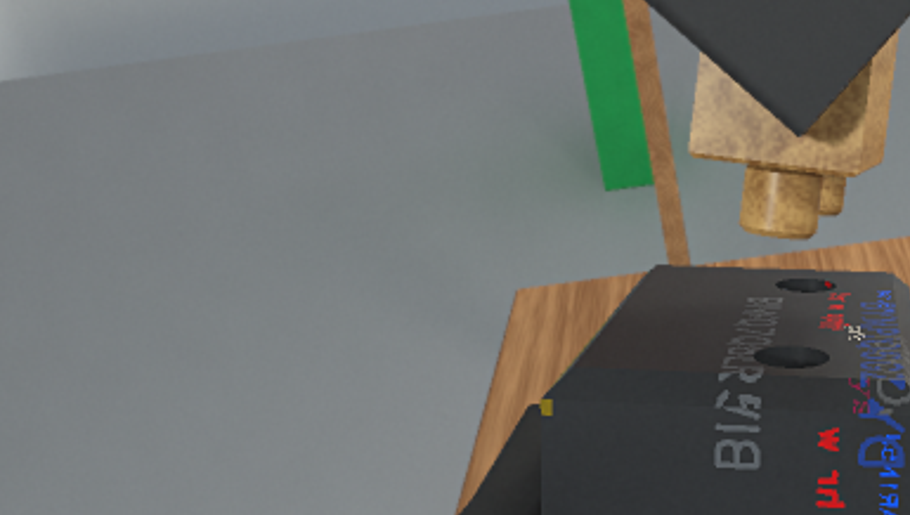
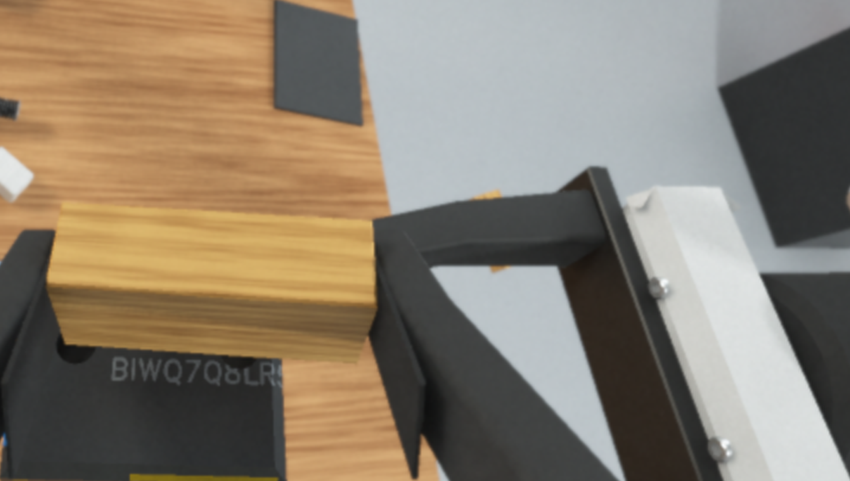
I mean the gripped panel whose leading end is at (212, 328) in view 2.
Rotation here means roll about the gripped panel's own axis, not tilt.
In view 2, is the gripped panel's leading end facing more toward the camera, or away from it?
away
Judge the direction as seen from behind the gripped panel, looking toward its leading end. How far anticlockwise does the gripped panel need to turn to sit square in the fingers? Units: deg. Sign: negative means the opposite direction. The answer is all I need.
4
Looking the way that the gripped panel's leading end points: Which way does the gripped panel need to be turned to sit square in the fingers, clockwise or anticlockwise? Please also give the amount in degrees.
4 degrees anticlockwise
